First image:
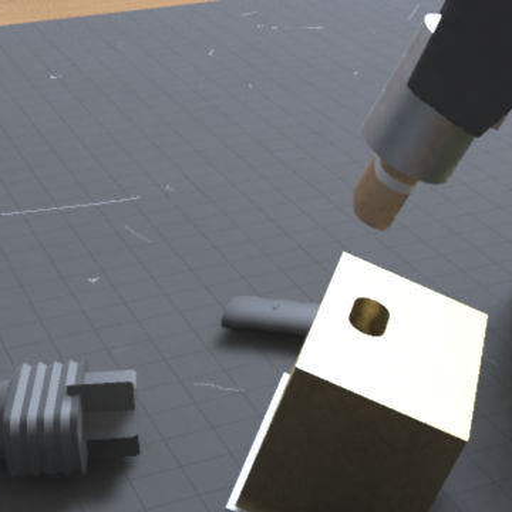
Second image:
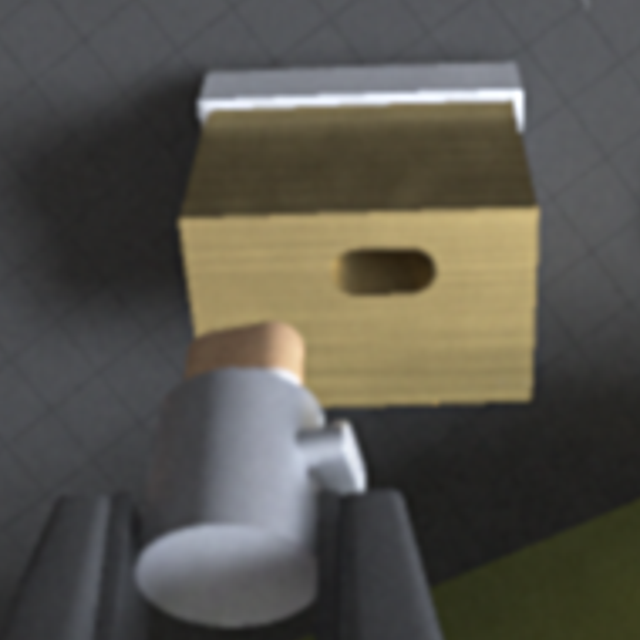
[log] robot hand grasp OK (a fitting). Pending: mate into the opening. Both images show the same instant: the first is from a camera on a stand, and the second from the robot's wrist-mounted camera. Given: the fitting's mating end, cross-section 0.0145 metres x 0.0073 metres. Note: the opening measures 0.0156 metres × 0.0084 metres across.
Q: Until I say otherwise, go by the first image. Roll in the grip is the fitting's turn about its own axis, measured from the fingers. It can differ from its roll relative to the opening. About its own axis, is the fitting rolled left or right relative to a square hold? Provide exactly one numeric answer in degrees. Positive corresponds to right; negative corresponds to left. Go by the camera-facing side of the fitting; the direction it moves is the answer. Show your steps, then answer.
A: Across its leading end, its midline runs from (353, 201) to (387, 217)
Square in the fingers, that would run from (353, 199) to (386, 218)
So it's rolled about 10° right
Answer: 10
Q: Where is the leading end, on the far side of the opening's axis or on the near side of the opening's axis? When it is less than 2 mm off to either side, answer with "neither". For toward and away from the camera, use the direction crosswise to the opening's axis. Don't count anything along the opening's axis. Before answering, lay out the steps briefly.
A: The first image: leading end at (370, 209), opening at (369, 316)
The second image: leading end at (244, 347), opening at (383, 271)
Let g be the gap along the axis, d the offset away from the first image's camera, and s the offset to the right in the first image
s ≈ -8.5 mm
In the first image it looks 17.7 mm out along the axis: 0.88 g + 0.48 d + 0.01 s = 17.7
In the second image it looks -17.2 mm across the axis (right is positive): 1.0 d - 0.01 s = -17.2
Solving: g = 29.6 mm, d = -17.3 mm
Answer: near side
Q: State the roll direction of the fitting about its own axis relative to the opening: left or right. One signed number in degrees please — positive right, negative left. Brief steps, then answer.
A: Across its leading end, its midline runs from (353, 201) to (387, 217)
Matched to the opening, that would run from (353, 199) to (386, 218)
So it's rolled about 11° right
Answer: 11
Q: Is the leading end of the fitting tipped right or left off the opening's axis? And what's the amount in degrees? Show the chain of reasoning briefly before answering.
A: Leading end at (370, 209)
20 mm back along its center line: (426, 118)
If it were straight, that would be at (413, 112)
The difference has a component of 14.0 px right
At about 5.76 px/mm, that's 14.0 / 5.76 = 2.4 mm
Its rear end leans asin(2.4 / 20) = 7° that way, so its leading end points left
Answer: 7° left
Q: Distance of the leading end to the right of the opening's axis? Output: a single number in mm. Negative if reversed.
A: -8.5
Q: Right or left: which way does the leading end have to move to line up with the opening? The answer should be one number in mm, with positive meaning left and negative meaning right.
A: -8.5
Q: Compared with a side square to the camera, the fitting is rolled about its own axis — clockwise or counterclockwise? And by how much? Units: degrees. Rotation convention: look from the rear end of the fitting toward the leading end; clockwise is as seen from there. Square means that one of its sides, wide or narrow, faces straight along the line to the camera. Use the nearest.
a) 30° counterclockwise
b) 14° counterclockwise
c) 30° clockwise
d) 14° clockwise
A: b
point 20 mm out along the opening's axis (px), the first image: (407, 236)
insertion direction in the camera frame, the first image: [-0.36, 0.78, 0.51]
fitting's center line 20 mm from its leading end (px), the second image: (235, 470)
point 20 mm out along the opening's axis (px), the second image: (384, 354)
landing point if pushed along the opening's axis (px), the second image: (262, 222)
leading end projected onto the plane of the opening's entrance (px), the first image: (313, 337)
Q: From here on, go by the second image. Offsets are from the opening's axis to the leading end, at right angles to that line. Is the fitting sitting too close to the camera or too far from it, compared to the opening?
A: Too close
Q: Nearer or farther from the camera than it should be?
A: nearer
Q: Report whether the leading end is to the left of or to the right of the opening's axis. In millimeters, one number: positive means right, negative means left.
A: -17.9
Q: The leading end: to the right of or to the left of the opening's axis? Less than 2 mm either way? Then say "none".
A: left
